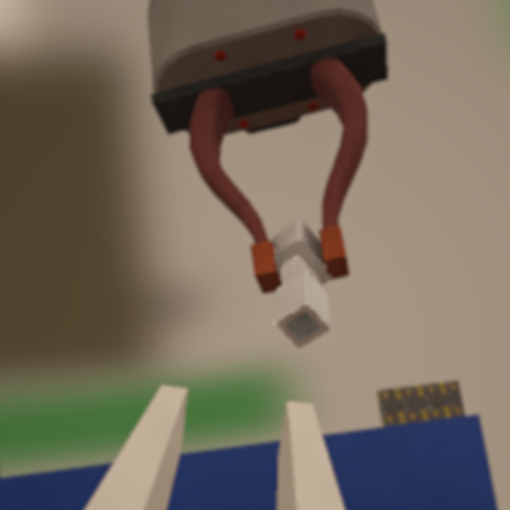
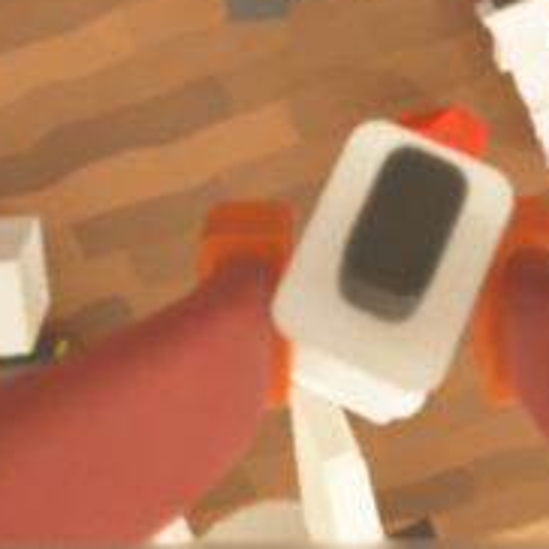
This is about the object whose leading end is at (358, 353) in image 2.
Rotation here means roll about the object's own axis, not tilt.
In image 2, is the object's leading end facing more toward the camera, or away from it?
away
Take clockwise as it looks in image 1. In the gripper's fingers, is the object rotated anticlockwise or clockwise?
anticlockwise
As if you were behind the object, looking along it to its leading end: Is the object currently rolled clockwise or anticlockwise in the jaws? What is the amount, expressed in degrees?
clockwise, 26 deg
